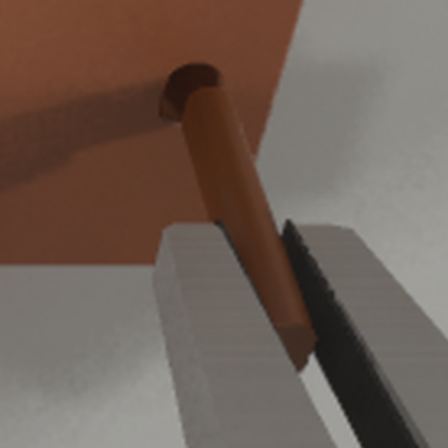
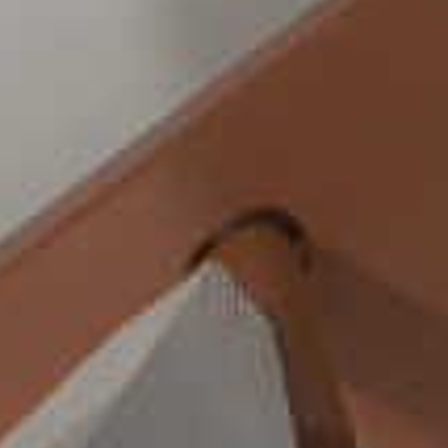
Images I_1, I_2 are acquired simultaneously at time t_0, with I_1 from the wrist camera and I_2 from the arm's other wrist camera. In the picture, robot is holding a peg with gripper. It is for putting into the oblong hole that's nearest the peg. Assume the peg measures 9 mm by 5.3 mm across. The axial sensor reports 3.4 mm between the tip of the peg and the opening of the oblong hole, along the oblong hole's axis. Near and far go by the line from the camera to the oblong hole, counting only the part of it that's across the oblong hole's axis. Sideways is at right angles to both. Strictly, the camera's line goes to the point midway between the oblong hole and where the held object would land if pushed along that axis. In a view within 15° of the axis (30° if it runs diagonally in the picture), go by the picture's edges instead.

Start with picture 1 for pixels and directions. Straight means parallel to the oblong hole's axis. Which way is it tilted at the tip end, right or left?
right
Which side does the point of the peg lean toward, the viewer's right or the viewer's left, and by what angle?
The viewer's right, 8°
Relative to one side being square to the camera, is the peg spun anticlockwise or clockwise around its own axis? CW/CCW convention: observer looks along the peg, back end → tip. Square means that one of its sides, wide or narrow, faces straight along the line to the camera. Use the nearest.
Clockwise
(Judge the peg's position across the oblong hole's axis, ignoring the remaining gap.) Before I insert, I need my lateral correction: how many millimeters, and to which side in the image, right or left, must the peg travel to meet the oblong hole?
1 mm, left
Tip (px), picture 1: (206, 113)
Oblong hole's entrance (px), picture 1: (190, 95)
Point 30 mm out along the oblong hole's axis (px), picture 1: (300, 303)
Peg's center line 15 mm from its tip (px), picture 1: (238, 211)
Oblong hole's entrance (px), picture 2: (248, 263)
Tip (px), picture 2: (240, 271)
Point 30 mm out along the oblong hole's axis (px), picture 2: (244, 399)
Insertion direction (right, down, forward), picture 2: [0.00, -0.15, 0.99]
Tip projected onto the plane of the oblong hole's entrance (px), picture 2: (240, 259)
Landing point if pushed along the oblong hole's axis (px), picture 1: (195, 93)
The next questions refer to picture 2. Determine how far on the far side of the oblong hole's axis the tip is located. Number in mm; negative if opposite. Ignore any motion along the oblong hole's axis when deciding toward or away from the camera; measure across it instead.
0
